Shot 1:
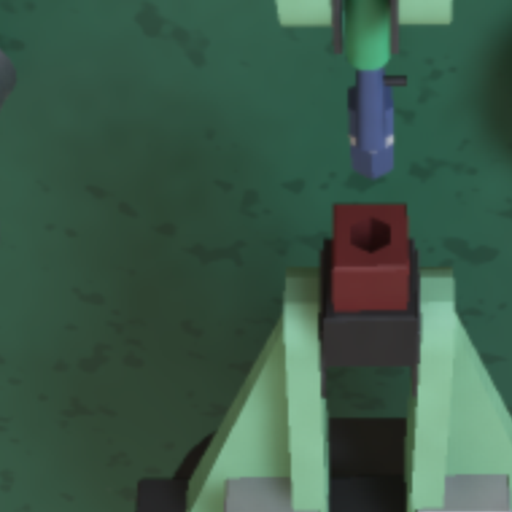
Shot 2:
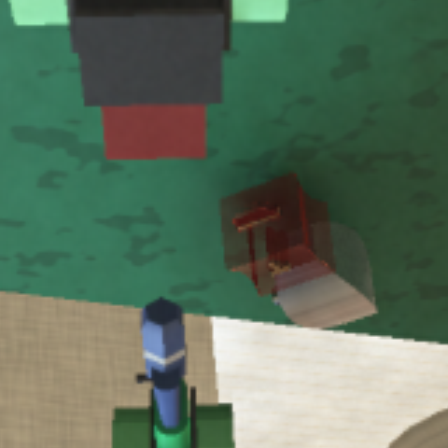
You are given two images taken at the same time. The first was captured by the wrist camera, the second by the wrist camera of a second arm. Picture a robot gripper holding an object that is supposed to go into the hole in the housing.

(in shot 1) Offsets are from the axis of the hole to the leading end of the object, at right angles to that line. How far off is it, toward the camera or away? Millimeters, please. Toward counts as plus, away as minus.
+8 mm

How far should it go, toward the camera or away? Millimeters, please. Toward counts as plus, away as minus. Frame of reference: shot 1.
-8 mm

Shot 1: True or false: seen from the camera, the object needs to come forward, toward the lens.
False

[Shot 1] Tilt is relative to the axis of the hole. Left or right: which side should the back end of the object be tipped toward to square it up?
Right

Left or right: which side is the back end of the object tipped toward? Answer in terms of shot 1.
Left

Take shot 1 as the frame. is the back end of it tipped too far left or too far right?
left
